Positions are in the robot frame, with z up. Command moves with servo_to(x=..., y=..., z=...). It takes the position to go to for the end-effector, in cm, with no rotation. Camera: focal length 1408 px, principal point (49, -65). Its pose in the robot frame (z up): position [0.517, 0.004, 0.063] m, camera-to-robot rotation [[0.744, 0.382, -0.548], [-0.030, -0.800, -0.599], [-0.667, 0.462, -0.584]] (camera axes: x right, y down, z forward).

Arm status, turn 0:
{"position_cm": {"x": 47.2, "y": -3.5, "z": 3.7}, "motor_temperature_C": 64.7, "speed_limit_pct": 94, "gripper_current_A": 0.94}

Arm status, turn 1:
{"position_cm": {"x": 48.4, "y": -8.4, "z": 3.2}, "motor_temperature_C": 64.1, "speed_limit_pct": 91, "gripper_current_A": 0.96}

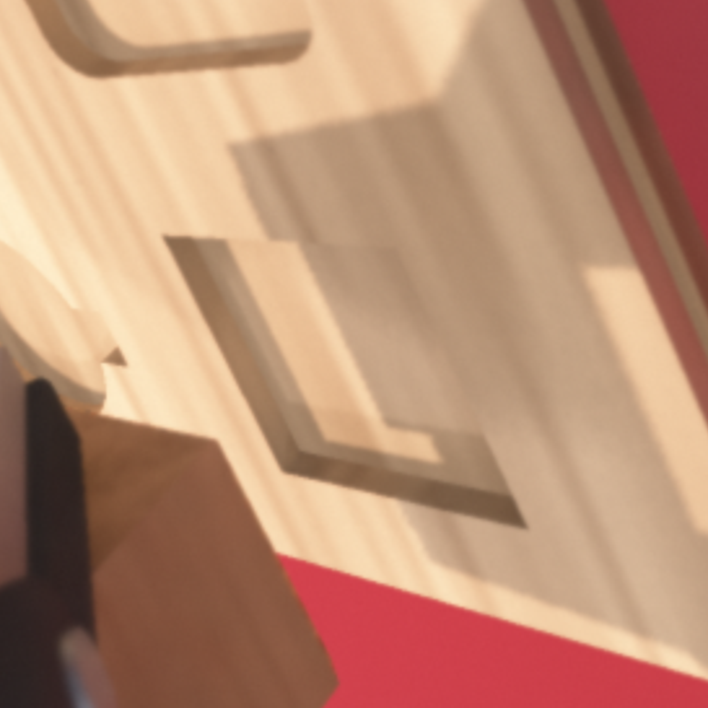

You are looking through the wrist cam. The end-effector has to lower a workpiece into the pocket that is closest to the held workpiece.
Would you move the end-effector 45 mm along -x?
servo_to(x=43.9, y=-8.4, z=3.2)

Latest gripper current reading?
0.96 A

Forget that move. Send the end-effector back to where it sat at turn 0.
servo_to(x=47.2, y=-3.5, z=3.7)
